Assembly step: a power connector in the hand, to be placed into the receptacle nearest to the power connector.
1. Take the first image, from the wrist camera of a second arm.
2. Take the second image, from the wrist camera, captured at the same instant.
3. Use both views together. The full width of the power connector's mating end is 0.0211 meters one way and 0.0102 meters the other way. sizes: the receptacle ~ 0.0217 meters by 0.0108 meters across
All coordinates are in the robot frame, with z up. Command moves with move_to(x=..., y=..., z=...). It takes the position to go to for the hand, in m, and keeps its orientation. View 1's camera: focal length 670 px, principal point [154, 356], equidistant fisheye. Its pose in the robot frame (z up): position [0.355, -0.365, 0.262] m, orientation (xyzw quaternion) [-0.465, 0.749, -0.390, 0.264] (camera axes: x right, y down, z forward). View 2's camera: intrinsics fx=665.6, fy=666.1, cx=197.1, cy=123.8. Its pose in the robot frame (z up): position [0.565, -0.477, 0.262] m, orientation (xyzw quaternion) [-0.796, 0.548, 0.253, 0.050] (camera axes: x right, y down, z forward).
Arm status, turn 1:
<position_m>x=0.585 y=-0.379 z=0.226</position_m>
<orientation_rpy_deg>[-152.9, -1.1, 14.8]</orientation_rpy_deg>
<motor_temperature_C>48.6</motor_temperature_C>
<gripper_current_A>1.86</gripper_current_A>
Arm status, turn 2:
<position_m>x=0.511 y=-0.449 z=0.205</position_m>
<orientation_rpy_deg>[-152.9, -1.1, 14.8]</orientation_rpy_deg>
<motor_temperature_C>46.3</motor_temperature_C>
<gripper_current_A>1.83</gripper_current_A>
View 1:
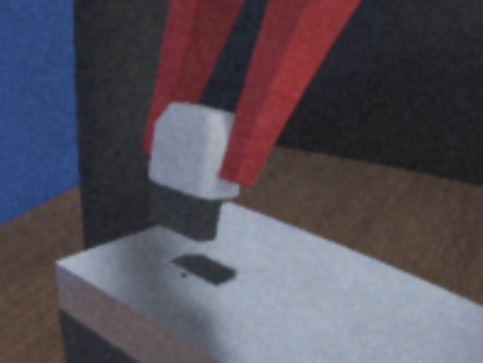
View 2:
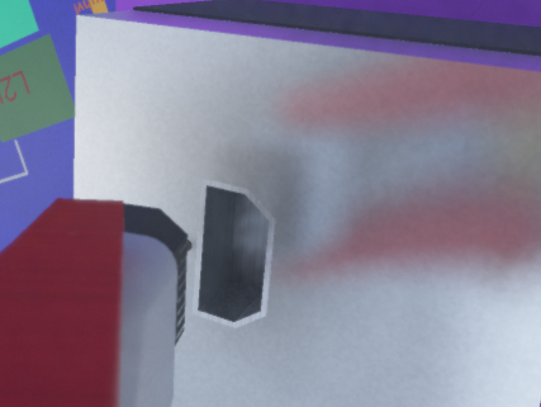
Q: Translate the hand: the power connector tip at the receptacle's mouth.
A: move_to(x=0.512, y=-0.455, z=0.191)
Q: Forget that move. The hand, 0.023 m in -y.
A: move_to(x=0.511, y=-0.472, z=0.205)
